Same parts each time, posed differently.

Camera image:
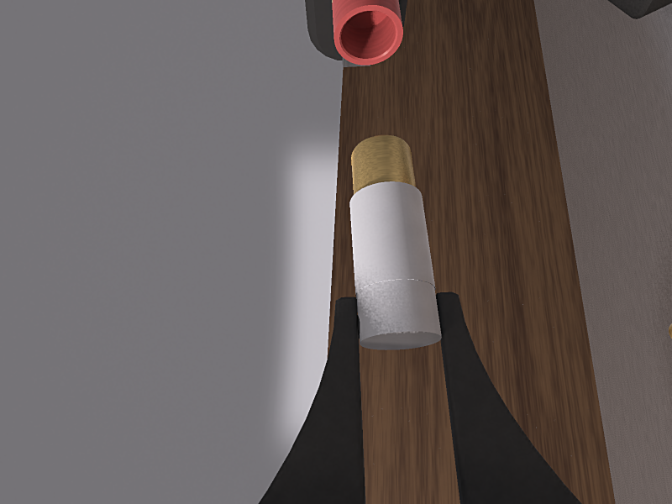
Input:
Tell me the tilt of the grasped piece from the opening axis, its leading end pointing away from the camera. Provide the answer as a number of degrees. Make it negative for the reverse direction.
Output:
0.0
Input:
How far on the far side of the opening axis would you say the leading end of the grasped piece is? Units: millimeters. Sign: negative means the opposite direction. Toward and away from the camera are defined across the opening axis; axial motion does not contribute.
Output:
0

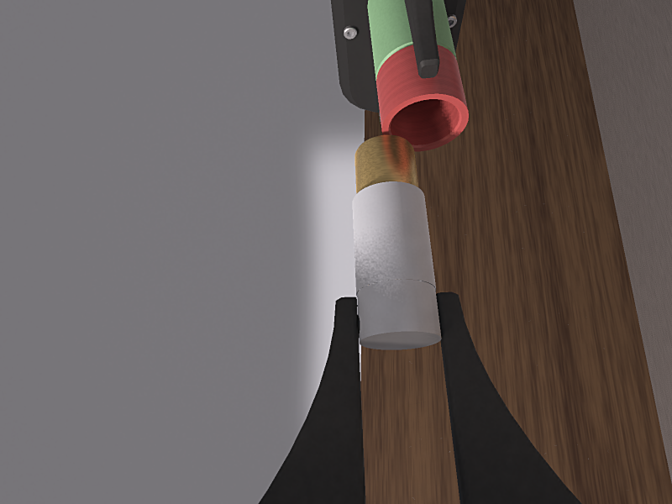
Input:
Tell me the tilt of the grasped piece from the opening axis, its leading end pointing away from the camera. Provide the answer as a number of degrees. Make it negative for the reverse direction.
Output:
+1.3
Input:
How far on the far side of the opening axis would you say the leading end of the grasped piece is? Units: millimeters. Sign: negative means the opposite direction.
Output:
+8

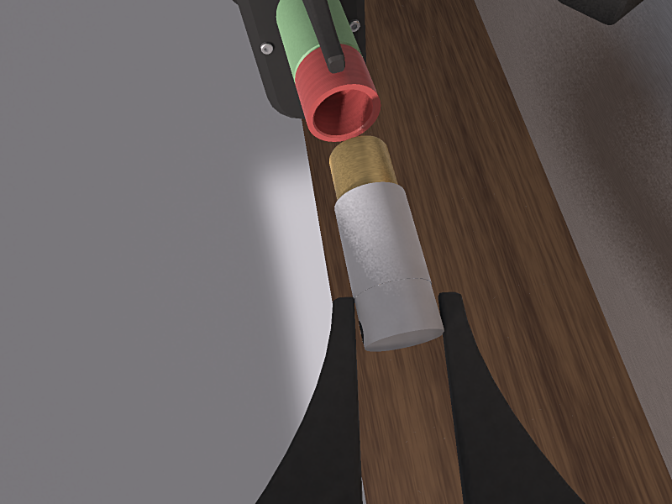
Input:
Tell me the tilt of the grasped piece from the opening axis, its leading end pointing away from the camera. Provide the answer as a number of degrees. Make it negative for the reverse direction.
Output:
-1.4
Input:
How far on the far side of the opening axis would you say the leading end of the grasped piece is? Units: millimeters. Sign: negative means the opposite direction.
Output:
0

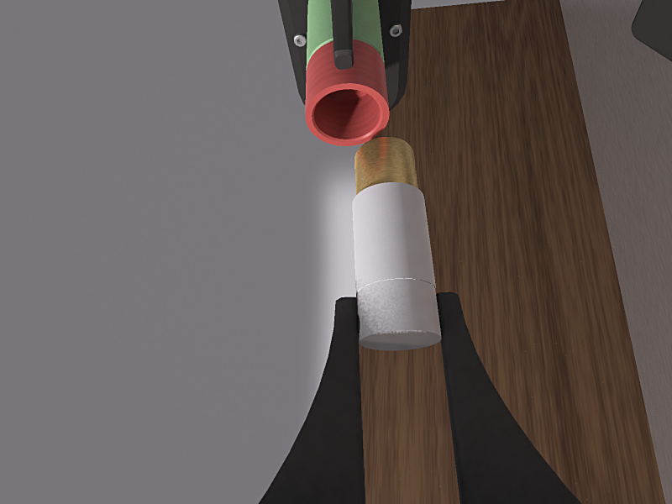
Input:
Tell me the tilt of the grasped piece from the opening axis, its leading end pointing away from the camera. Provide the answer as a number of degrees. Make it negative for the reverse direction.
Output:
-2.1
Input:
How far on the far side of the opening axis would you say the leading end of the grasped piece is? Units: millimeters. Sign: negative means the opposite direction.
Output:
+12

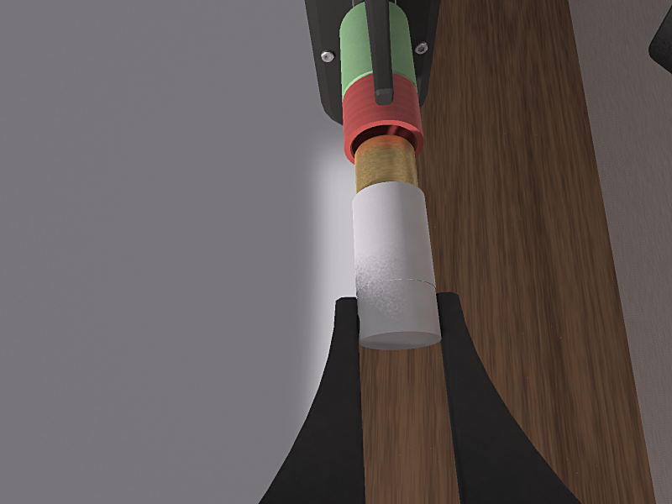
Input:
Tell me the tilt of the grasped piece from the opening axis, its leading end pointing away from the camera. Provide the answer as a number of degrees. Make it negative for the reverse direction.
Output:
0.0
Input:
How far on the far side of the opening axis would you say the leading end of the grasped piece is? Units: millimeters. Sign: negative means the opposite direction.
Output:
0
